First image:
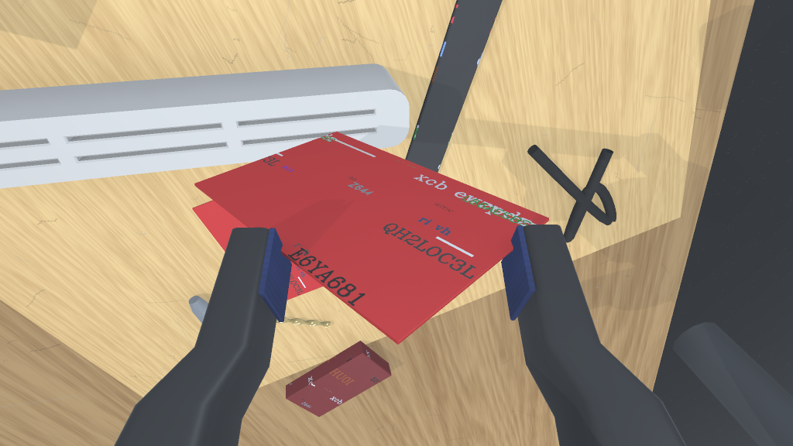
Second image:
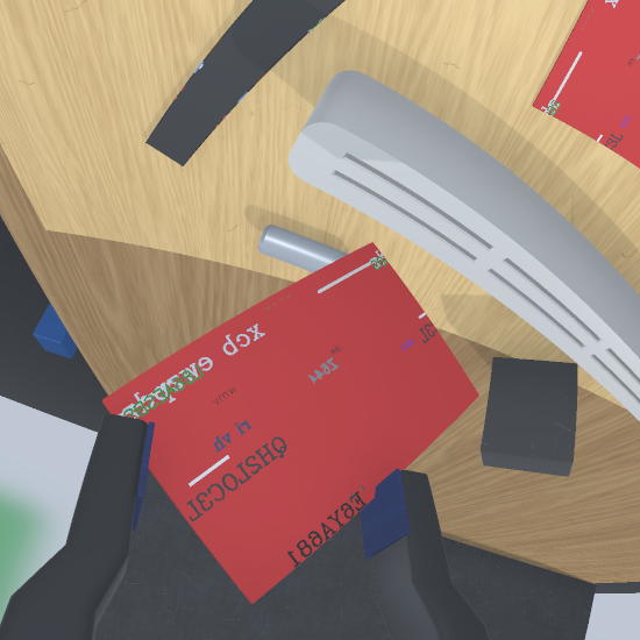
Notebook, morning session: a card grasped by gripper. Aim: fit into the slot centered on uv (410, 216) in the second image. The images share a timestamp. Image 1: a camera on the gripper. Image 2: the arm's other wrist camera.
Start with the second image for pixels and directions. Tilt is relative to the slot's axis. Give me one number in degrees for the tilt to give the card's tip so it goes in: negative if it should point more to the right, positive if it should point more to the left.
+29°

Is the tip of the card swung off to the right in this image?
Yes.

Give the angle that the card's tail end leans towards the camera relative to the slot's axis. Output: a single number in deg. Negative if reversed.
15

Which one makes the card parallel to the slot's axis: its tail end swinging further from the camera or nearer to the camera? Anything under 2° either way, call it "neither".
further

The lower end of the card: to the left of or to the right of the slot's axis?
right

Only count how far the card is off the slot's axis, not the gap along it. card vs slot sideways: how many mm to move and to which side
11.2 mm, left

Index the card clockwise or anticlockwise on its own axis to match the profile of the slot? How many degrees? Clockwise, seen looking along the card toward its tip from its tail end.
0°

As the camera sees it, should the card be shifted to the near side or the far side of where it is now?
the near side

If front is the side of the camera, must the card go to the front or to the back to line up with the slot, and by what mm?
To the front, 7.1 mm.
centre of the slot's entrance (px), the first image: (308, 118)
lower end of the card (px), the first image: (273, 155)
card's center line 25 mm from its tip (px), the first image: (317, 179)
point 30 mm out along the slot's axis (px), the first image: (312, 150)
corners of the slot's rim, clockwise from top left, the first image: (239, 122), (372, 110), (372, 114), (240, 126)
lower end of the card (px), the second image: (428, 318)
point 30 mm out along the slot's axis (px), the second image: (394, 285)
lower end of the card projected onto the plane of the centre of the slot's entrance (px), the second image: (441, 239)
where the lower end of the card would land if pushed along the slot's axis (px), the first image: (274, 118)

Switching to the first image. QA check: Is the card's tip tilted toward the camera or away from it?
The tip is tilted 6° away from the camera.

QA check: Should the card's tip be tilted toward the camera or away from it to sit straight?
The tip should be tilted 6° toward the camera.
